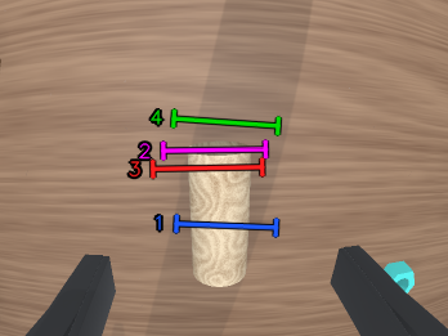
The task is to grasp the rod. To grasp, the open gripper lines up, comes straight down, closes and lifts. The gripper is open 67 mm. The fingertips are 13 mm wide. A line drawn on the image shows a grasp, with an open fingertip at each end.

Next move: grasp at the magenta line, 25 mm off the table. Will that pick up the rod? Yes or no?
Yes
